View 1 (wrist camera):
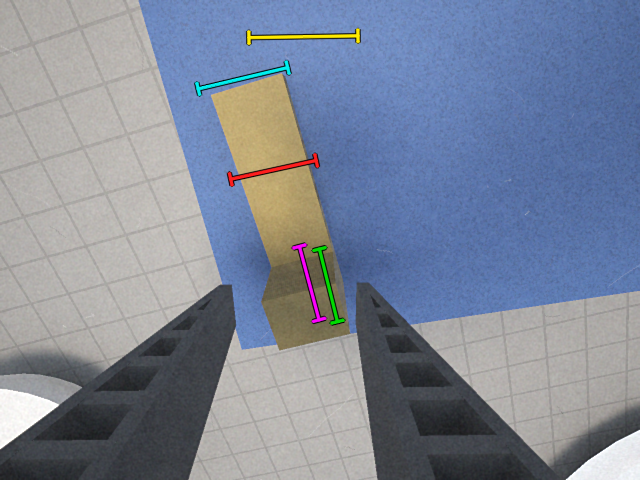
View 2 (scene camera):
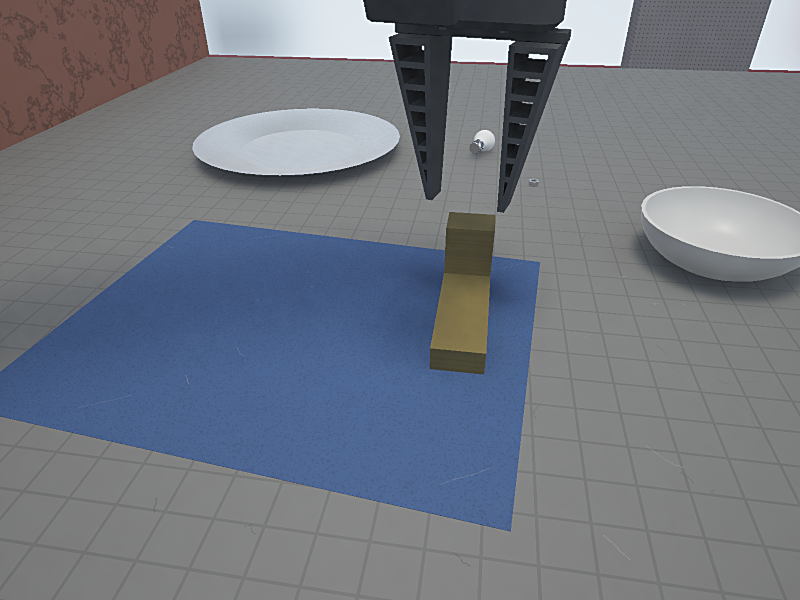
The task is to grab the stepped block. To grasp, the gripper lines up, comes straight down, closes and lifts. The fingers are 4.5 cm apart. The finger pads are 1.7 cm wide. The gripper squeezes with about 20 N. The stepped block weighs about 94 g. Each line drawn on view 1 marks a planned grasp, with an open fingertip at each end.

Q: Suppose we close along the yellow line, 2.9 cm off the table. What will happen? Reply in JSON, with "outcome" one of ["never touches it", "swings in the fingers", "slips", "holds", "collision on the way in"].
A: {"outcome": "never touches it"}
